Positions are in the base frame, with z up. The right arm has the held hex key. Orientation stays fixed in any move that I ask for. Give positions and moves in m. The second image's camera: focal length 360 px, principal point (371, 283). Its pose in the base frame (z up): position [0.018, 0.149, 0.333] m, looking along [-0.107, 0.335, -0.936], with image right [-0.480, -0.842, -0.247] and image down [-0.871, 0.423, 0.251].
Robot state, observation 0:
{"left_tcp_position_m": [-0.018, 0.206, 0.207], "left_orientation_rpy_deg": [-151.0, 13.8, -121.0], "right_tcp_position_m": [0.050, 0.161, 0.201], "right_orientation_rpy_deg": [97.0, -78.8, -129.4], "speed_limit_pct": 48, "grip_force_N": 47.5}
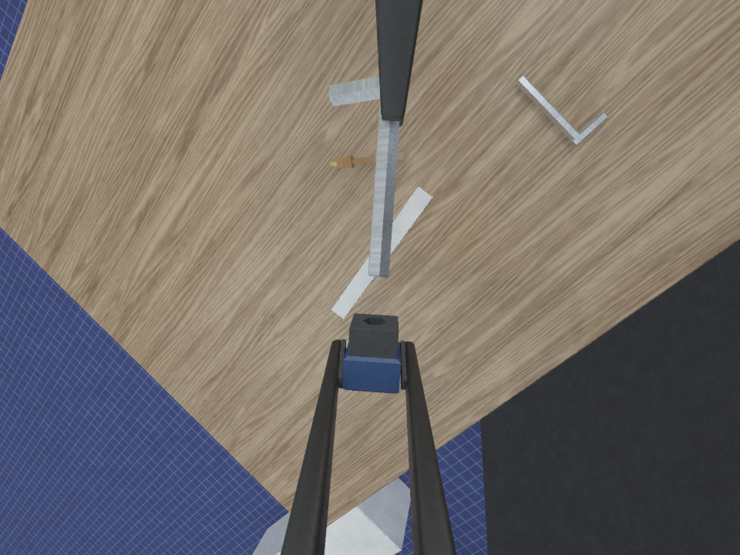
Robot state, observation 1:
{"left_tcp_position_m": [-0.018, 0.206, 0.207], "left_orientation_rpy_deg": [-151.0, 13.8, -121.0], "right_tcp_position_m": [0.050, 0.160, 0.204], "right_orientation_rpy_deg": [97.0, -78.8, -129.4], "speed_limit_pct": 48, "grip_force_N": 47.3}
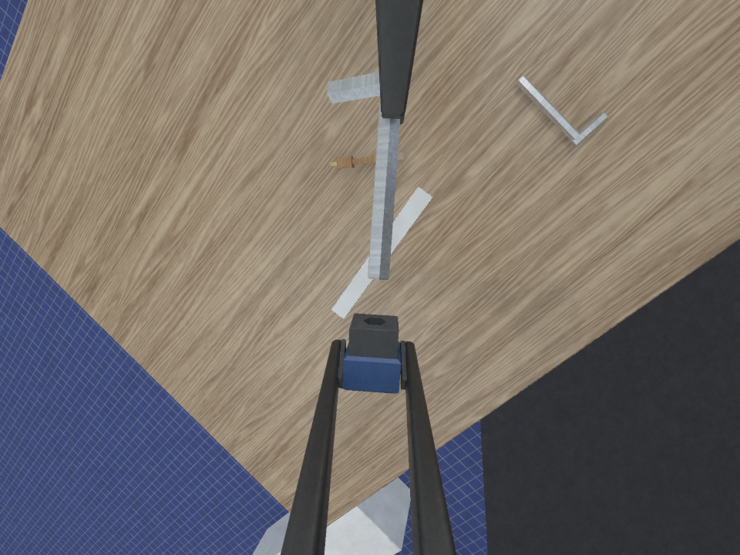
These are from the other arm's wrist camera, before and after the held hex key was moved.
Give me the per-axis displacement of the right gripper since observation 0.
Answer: [0.000, -0.001, 0.003]

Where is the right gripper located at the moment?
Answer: [0.050, 0.160, 0.204]

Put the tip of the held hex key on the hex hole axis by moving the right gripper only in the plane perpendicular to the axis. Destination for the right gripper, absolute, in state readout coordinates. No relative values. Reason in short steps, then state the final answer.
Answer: Now at [0.050, 0.160, 0.204]
Move by [0.001, 0.002, -0.008]
x: 0.050 + 0.001 = 0.051
y: 0.160 + 0.002 = 0.162
z: 0.204 - 0.008 = 0.196
Final answer: [0.051, 0.162, 0.196]
